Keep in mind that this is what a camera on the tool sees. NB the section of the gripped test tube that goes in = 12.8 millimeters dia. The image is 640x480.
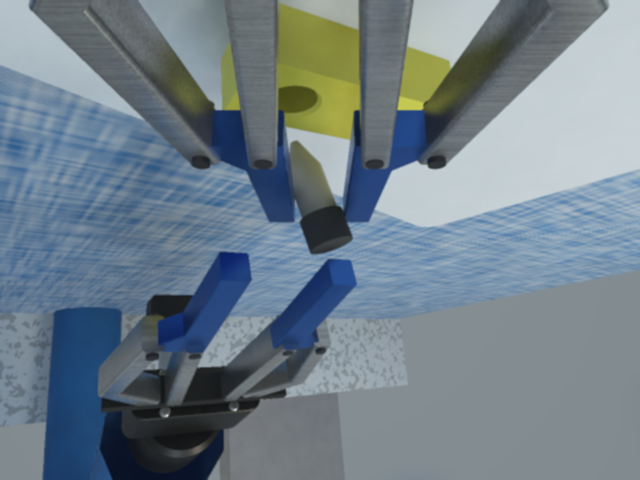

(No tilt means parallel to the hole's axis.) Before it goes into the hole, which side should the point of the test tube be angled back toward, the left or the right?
It should be angled back toward the right.
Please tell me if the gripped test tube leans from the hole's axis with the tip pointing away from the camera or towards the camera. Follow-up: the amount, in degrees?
0.9° towards
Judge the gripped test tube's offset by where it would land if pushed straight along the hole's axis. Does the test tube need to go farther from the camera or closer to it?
Closer to the camera, by 21 mm.
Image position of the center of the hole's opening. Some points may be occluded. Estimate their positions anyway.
[293, 103]
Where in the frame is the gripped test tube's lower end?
[294, 142]
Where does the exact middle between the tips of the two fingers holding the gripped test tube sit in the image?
[318, 209]
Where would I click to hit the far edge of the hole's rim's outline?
[294, 116]
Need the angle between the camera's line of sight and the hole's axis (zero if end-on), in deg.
57.4
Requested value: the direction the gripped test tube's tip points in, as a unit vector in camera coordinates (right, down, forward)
[-0.33, -0.91, 0.25]
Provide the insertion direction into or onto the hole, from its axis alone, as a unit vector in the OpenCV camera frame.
[-0.08, -0.96, 0.28]
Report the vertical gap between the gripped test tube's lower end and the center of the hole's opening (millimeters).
2
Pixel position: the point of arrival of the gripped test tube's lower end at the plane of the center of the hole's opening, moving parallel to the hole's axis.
[293, 136]
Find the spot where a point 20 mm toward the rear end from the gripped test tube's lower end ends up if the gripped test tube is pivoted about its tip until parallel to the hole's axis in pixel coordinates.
[297, 195]
